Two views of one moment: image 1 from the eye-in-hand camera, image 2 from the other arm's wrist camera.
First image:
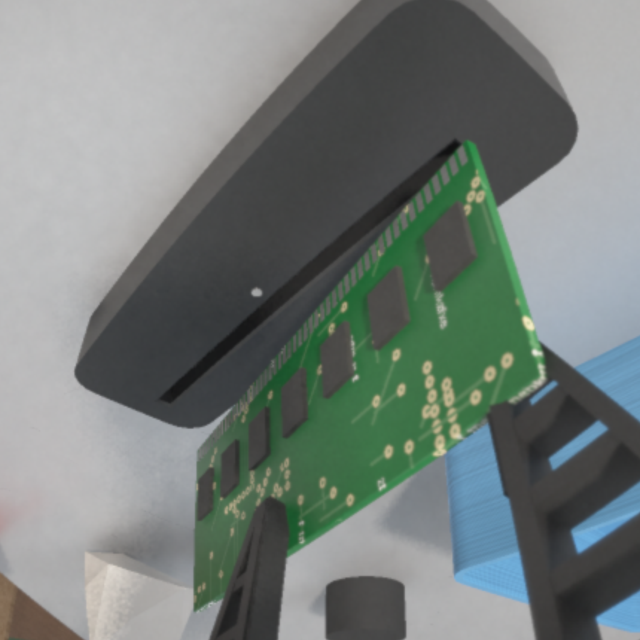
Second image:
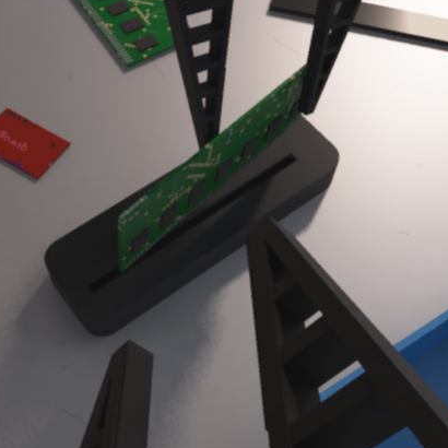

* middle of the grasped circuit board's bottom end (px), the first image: (297, 335)
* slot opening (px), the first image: (277, 302)
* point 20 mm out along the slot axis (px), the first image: (269, 383)
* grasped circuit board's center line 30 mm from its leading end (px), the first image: (303, 486)
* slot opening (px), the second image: (197, 218)
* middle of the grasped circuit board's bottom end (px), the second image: (215, 189)
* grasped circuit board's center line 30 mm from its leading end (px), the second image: (225, 144)
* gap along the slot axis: 13.7 mm
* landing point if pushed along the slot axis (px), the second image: (214, 208)
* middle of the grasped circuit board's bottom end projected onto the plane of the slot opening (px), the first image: (301, 281)
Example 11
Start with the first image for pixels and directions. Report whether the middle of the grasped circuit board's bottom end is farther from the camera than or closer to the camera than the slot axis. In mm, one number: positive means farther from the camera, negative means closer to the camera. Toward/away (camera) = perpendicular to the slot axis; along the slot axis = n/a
-6.9
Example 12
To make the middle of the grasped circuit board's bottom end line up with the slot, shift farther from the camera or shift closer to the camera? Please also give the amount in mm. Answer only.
farther, 6.9 mm
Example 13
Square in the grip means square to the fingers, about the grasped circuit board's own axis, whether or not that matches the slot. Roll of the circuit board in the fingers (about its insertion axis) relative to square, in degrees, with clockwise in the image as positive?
-11.0°
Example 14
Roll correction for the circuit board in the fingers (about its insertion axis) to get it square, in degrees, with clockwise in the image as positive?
11.0°
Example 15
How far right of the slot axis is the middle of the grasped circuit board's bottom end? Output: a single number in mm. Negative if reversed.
+4.4
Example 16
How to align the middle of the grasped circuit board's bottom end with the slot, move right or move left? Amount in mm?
left, 4.4 mm
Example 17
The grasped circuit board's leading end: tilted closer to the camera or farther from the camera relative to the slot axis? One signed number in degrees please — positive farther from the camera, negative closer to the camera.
-0.8
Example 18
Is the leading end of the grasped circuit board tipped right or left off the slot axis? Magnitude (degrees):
left, 4.5°
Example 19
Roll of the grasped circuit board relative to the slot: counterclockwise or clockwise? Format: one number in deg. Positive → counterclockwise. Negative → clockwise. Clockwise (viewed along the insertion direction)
+8.7
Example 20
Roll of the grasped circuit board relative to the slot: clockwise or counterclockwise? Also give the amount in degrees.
counterclockwise, 8.7°
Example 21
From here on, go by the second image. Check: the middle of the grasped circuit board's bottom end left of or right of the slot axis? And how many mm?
right, 6.1 mm
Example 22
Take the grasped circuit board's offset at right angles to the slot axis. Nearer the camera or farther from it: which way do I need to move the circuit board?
Nearer the camera.
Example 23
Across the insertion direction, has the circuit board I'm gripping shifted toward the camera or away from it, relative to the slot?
It has shifted away from the camera.
